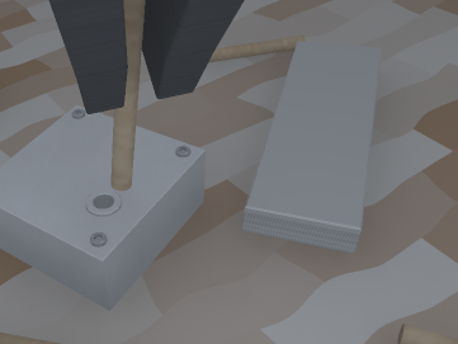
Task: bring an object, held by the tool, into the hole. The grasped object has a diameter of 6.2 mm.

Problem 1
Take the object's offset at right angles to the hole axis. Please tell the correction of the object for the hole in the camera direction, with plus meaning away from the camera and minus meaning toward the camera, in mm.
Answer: +3 mm

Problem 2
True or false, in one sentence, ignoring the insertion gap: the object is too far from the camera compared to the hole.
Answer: False, it is not too far from the camera.

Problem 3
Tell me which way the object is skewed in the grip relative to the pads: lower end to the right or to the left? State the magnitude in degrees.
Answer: 7° left

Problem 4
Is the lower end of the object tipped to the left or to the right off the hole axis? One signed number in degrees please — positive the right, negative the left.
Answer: -7

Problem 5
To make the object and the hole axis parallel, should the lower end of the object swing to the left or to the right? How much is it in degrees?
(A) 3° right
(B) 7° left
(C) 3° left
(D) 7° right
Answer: D

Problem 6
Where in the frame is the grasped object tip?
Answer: [121, 184]

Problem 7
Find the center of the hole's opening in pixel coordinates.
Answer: [103, 200]

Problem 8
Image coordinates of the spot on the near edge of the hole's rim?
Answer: [104, 208]

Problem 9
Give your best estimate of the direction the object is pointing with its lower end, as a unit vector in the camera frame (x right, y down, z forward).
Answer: [0.00, 0.73, 0.68]

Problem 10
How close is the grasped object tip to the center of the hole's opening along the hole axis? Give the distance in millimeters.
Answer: 8 mm

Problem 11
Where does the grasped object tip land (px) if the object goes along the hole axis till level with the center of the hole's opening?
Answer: [123, 204]
